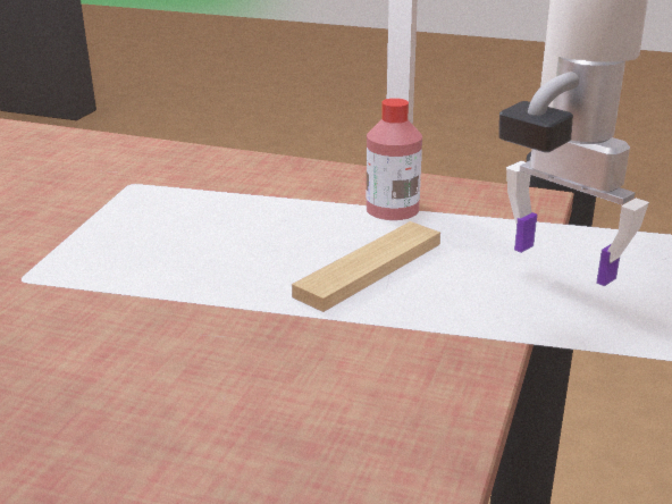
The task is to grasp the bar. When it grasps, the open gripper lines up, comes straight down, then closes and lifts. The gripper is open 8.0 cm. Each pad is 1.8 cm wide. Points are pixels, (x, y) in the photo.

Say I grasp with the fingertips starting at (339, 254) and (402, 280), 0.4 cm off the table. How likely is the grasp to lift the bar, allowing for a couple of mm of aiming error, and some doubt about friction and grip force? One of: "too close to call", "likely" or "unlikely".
likely
